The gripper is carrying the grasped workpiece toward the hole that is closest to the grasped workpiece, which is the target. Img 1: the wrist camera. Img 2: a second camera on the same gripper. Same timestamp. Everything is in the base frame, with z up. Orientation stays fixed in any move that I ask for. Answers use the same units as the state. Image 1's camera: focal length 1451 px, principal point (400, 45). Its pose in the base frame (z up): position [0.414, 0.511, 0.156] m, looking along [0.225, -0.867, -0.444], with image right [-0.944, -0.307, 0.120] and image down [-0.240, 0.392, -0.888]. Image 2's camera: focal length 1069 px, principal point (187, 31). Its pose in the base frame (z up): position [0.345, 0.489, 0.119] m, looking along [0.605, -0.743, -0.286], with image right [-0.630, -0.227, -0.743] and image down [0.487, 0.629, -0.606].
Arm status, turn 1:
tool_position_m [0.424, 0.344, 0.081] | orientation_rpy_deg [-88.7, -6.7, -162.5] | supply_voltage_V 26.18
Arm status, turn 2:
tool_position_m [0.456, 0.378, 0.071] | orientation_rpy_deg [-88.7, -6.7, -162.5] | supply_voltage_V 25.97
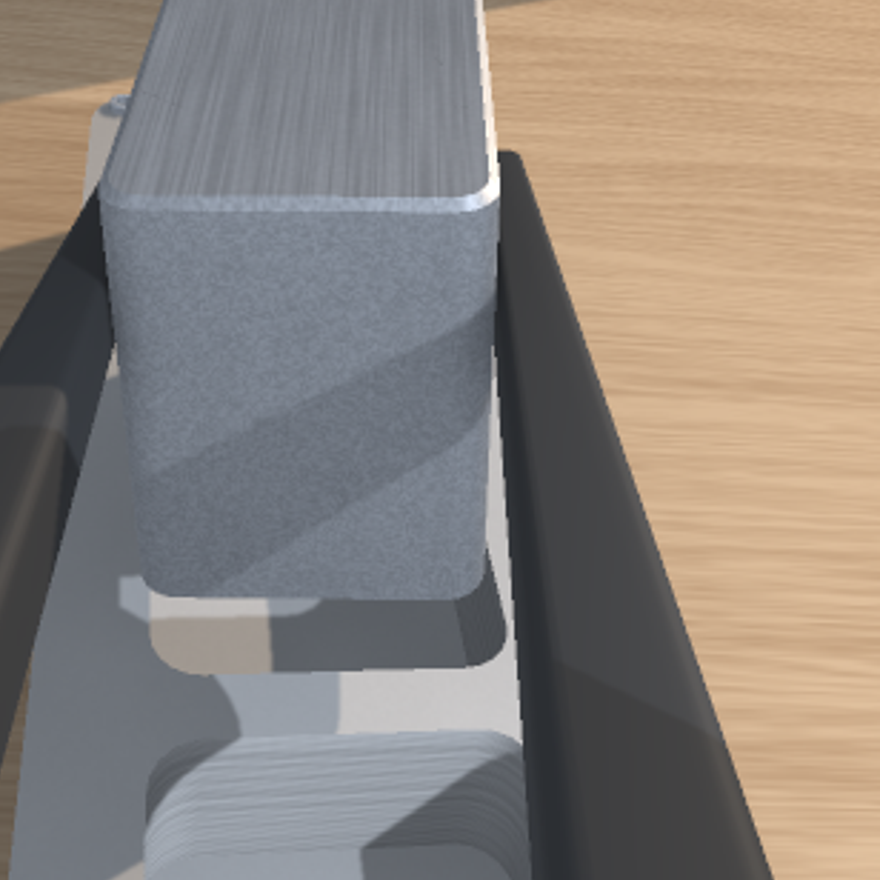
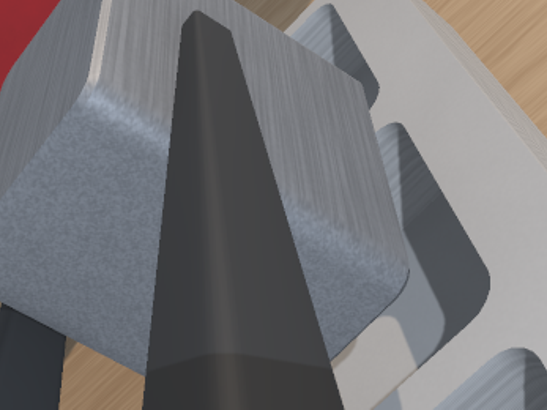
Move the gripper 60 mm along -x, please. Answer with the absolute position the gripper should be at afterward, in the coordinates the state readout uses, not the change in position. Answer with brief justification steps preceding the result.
Now at [0.456, 0.378, 0.071]
Move by [-0.060, 0.000, 0.000]
x: 0.456 - 0.060 = 0.396
y: 0.378 + 0.000 = 0.378
z: 0.071 + 0.000 = 0.071
Final answer: [0.396, 0.378, 0.071]
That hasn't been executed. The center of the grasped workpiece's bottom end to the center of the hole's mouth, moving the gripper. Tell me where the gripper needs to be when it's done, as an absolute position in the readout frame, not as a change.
[0.456, 0.377, 0.062]
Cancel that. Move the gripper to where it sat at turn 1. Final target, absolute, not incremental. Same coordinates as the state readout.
[0.424, 0.344, 0.081]
